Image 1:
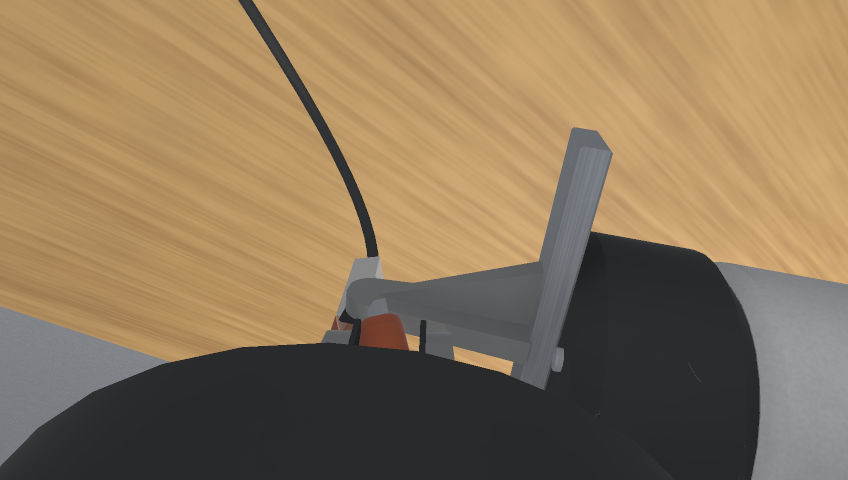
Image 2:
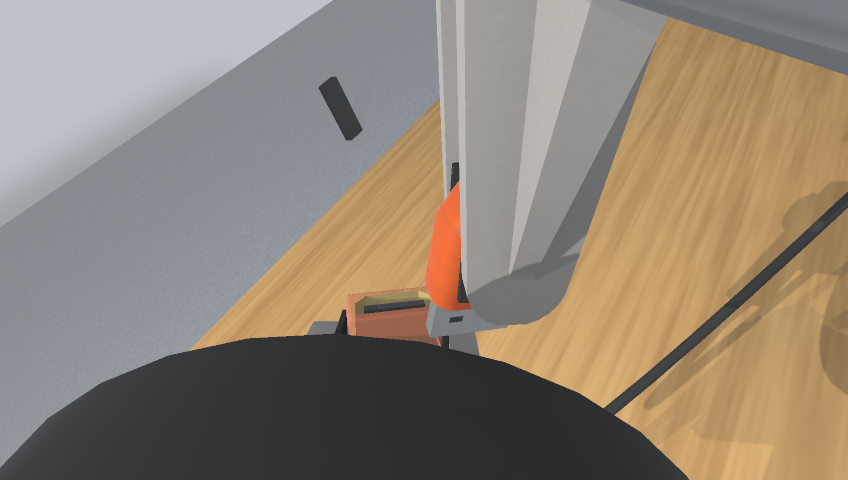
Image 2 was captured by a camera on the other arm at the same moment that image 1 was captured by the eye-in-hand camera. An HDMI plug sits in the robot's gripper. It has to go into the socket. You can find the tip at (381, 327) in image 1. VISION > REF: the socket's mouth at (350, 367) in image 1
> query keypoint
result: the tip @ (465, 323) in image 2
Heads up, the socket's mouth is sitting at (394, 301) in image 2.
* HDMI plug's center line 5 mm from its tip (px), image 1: (383, 338)
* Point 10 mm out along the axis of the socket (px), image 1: (343, 396)
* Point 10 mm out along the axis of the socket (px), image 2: (395, 256)
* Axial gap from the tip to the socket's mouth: 1 mm
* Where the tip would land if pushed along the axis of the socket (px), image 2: (464, 326)
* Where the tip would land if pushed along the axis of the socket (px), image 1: (381, 325)
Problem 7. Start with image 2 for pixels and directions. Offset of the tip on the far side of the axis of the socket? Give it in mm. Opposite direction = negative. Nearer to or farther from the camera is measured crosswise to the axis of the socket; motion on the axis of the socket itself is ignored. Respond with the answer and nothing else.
-6
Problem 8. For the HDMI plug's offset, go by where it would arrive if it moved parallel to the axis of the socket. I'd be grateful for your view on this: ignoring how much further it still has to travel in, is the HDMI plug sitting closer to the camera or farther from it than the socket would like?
closer
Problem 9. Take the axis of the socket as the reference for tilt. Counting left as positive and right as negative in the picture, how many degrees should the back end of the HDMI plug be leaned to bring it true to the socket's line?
5.3°
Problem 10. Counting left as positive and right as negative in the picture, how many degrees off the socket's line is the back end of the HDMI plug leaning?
-5.3°
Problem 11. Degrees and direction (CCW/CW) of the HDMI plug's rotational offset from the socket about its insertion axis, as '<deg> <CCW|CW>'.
2.9 CCW
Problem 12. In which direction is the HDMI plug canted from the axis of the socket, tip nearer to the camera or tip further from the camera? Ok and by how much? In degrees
Further, 9.4 degrees
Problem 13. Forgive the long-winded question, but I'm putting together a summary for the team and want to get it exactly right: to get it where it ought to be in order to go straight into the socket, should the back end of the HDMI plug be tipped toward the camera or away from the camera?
Away
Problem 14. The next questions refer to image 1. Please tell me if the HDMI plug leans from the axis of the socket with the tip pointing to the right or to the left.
Left
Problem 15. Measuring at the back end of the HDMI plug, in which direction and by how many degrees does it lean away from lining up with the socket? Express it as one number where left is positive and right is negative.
-9.0°
